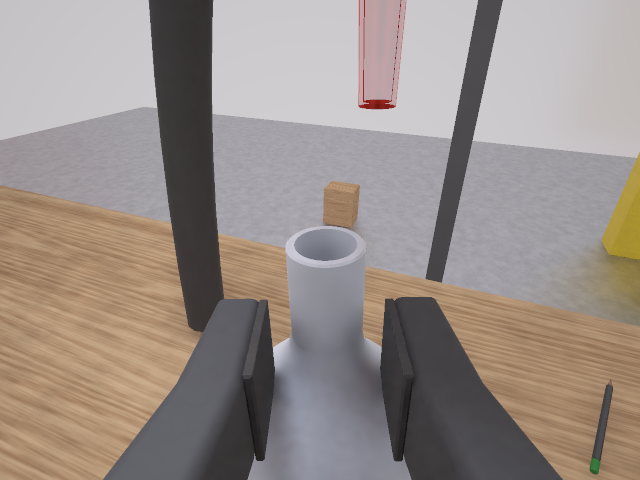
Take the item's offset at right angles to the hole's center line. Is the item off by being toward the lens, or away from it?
Away from the lens, 5.5 mm.
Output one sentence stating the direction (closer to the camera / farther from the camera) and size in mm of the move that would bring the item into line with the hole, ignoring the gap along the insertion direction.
Move it 5.5 mm closer to the camera.
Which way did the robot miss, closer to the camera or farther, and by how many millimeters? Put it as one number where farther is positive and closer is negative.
+5.5 mm
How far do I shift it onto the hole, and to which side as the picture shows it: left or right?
9.0 mm to the left
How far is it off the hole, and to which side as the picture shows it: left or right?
9.0 mm to the right
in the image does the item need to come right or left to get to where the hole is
left
